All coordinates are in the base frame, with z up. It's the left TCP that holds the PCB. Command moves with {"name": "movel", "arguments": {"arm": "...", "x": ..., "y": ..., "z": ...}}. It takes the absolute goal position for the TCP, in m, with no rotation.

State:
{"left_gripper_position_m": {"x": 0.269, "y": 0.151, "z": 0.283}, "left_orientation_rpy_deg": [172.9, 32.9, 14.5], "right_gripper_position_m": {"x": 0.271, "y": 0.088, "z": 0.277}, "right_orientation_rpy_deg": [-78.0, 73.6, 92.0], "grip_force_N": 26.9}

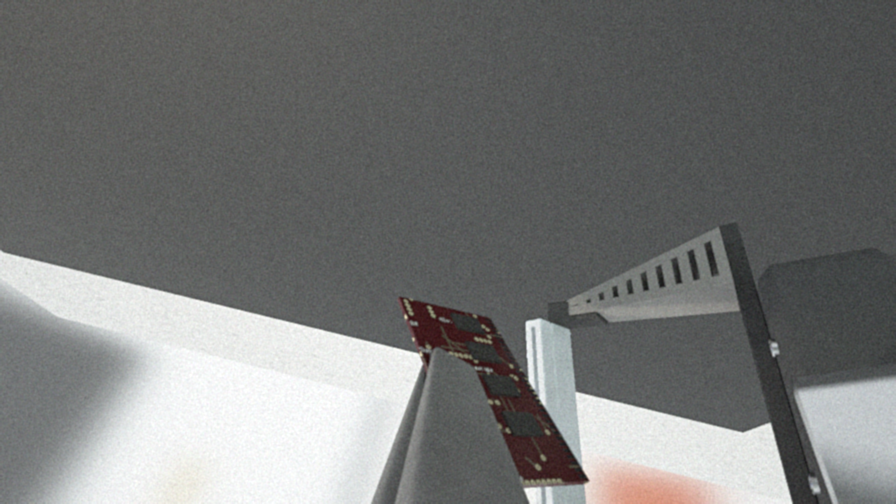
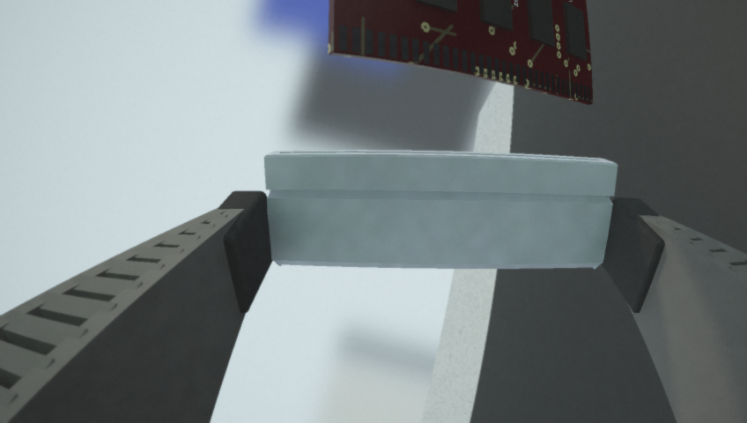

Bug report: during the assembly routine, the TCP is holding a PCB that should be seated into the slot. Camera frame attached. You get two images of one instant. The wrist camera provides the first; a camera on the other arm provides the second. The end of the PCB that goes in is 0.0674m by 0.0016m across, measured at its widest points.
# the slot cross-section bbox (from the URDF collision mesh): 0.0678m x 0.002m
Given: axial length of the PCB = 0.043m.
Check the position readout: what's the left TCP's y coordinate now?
0.151 m

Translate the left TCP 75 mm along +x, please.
{"name": "movel", "arguments": {"arm": "left", "x": 0.344, "y": 0.151, "z": 0.283}}
